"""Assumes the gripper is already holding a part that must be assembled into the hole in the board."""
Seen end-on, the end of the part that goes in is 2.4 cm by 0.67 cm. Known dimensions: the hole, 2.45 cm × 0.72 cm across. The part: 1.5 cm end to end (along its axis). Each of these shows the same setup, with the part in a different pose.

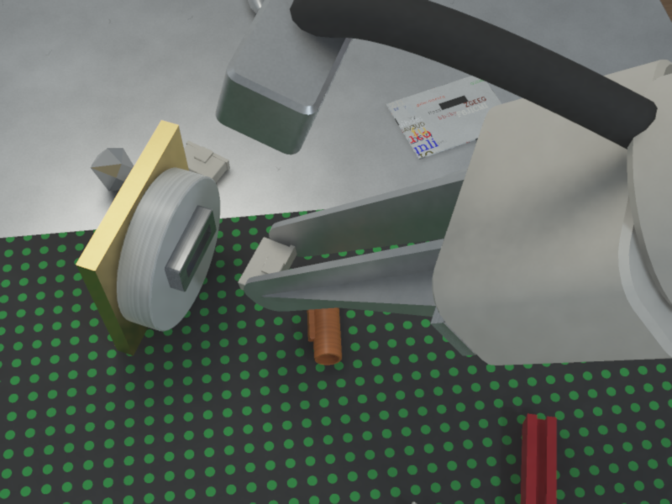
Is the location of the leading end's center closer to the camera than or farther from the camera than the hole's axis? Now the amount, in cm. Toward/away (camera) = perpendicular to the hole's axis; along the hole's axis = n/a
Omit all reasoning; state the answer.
0.57 cm farther
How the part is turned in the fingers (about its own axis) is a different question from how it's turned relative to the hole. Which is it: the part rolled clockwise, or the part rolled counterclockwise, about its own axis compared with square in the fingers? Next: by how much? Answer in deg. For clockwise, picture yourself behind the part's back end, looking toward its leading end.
5° counterclockwise
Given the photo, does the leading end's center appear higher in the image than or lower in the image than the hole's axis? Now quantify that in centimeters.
0.17 cm higher
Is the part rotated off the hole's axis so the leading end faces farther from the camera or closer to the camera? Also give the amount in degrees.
6° farther
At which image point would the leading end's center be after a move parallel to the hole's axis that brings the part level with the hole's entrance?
[204, 248]

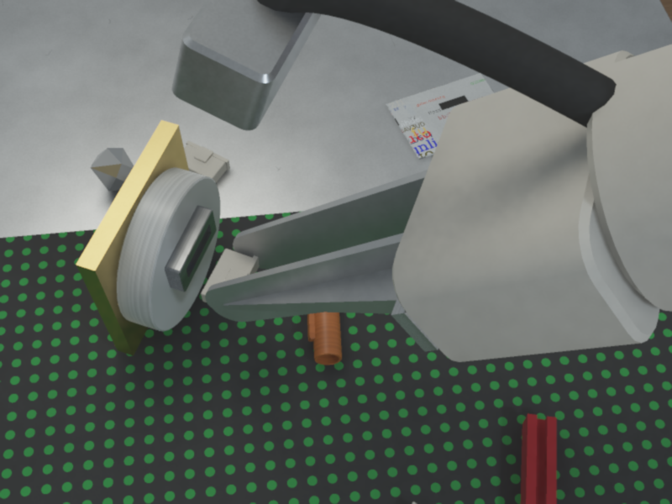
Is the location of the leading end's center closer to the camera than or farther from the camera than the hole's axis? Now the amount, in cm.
0.43 cm closer
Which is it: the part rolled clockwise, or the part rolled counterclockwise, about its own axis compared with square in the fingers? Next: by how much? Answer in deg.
5° counterclockwise
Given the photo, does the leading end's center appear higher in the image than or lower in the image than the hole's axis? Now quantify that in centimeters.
0.77 cm lower
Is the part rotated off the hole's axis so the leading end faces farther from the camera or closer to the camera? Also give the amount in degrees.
1° farther
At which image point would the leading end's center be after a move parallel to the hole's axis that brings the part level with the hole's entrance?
[190, 267]

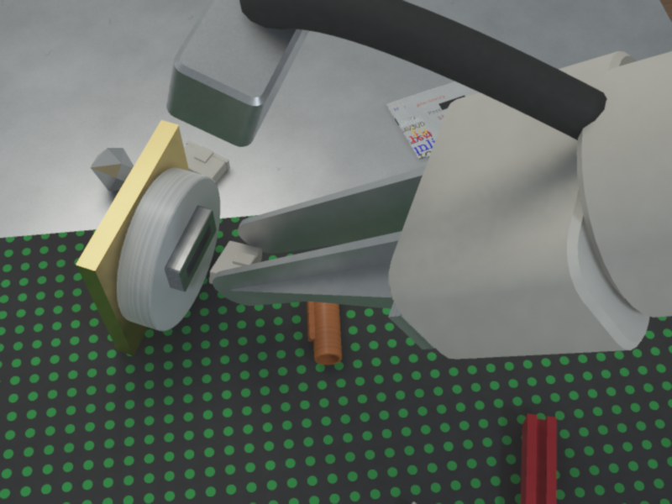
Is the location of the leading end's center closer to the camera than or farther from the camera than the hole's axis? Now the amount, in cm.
0.18 cm farther
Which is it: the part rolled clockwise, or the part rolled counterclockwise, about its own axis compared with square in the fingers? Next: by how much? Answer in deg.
23° clockwise
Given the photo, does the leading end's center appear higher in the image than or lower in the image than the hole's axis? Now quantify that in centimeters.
0.18 cm lower
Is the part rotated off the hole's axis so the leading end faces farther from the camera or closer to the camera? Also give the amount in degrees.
2° closer
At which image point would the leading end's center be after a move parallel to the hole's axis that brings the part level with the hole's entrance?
[199, 255]

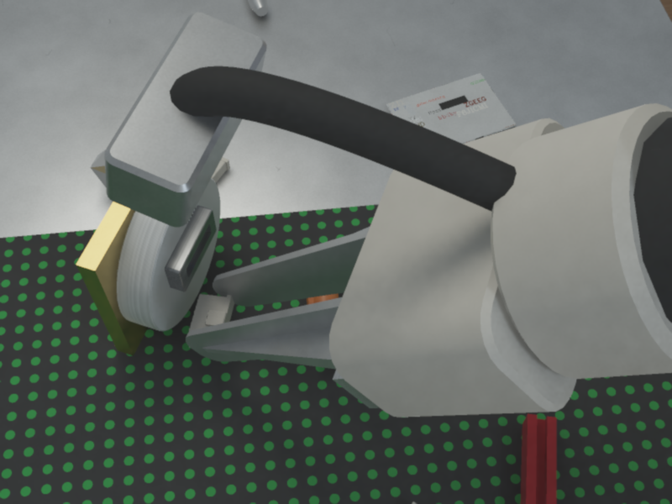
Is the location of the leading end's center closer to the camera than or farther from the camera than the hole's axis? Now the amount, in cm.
1.70 cm farther
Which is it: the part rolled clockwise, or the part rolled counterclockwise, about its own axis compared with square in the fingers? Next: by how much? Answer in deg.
0°
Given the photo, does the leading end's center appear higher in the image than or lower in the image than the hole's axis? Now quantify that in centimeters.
2.95 cm lower
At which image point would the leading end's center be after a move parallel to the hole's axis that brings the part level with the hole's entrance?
[189, 318]

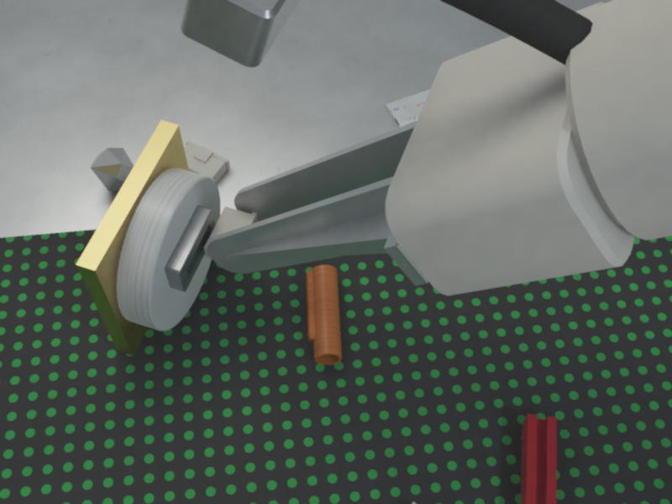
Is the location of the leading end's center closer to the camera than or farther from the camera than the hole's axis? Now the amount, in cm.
0.98 cm farther
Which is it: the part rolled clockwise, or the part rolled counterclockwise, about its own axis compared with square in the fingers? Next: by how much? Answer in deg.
3° counterclockwise
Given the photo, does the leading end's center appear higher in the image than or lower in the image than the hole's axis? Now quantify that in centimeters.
1.02 cm higher
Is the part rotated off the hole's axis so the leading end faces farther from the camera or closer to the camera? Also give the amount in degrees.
0°
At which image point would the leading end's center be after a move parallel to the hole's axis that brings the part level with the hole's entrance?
[212, 230]

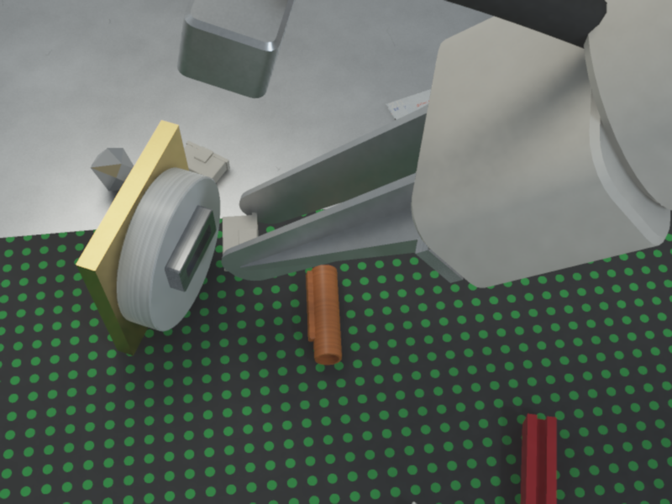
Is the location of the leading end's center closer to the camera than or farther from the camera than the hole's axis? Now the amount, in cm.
0.05 cm farther
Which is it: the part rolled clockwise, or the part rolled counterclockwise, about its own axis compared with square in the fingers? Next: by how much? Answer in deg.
0°
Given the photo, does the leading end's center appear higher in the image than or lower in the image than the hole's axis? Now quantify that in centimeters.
0.58 cm higher
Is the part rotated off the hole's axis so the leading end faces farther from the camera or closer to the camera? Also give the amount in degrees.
12° closer
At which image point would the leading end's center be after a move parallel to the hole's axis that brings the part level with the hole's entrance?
[203, 237]

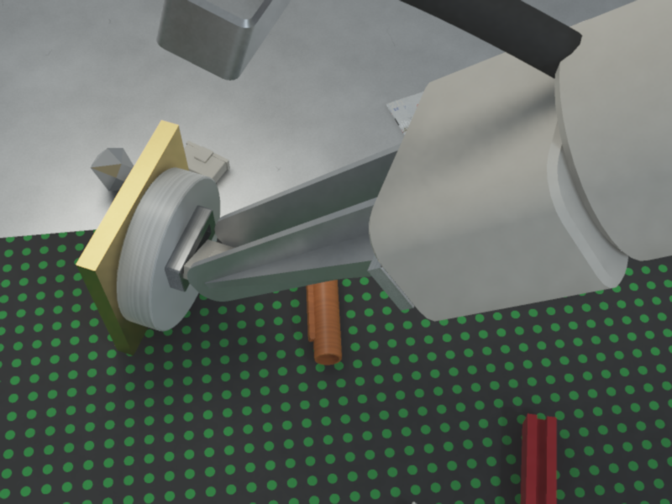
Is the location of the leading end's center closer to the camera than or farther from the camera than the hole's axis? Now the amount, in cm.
0.20 cm closer
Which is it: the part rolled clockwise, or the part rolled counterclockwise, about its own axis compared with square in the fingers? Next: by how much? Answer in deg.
19° clockwise
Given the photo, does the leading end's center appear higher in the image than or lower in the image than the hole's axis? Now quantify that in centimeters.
0.35 cm lower
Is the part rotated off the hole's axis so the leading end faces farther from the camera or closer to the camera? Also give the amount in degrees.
0°
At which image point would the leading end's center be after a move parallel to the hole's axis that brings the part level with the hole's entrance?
[195, 258]

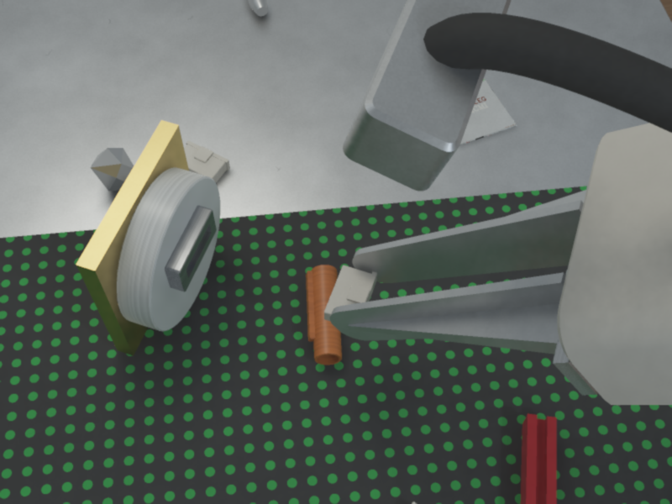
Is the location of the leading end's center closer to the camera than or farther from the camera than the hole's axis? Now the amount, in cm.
0.00 cm
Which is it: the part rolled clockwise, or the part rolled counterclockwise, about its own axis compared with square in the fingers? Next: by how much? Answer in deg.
0°
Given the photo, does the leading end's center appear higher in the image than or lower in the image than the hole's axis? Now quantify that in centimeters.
0.00 cm
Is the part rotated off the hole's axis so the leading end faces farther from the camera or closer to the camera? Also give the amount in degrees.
0°
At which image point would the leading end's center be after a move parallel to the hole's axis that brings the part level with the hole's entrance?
[199, 250]
